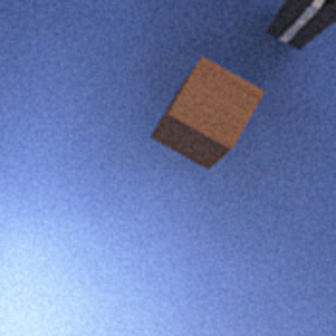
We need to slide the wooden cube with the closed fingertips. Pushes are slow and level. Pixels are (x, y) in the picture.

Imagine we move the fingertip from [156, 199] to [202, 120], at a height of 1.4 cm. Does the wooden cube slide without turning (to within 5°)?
Yes
